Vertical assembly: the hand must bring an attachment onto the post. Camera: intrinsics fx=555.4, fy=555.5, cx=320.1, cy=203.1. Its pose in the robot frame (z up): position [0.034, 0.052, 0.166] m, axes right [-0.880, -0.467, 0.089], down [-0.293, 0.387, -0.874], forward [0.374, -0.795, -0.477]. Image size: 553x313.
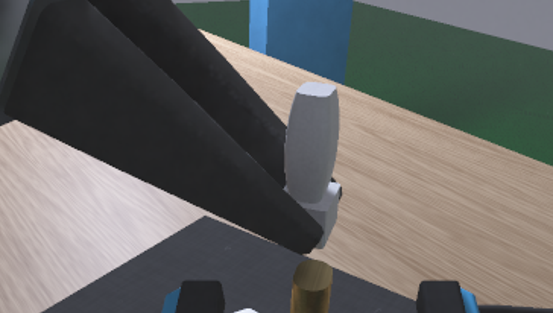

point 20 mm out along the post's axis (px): (321, 193)

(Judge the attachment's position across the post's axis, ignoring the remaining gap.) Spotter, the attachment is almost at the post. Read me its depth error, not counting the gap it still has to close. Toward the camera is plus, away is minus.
-15 mm

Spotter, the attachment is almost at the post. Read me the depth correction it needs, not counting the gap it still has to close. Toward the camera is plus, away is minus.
+15 mm

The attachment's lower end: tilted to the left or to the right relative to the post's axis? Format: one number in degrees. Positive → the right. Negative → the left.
+1

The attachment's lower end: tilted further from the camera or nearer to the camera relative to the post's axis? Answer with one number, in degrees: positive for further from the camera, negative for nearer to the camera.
-2

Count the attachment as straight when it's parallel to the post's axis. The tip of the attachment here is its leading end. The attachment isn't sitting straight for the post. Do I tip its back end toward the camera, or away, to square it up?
Toward
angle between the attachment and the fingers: 60°

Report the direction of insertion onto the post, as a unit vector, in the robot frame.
[0.00, 0.00, -1.00]
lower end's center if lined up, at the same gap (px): (314, 267)
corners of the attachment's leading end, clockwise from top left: (290, 211), (337, 219), (323, 250), (271, 240)
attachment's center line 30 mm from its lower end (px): (315, 108)
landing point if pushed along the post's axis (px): (305, 236)

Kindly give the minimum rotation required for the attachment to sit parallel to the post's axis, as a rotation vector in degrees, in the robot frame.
[-1, -1, 0]

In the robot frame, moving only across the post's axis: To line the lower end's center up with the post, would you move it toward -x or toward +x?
-x

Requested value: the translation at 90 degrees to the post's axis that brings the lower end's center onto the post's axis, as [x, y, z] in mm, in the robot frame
[-8.9, 12.3, 0.0]
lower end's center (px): (305, 229)

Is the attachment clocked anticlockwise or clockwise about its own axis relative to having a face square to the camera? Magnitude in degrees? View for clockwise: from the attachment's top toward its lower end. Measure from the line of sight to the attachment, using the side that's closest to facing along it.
clockwise, 13°

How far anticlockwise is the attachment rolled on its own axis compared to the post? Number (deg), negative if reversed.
-3
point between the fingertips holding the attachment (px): (327, 221)
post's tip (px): (313, 274)
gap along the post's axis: 2 mm

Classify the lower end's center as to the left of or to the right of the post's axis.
left

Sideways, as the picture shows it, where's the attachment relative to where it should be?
Too far left

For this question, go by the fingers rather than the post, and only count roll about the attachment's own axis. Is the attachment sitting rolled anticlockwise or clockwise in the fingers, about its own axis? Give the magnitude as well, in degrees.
0°
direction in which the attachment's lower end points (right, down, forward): [-0.08, 0.89, 0.45]
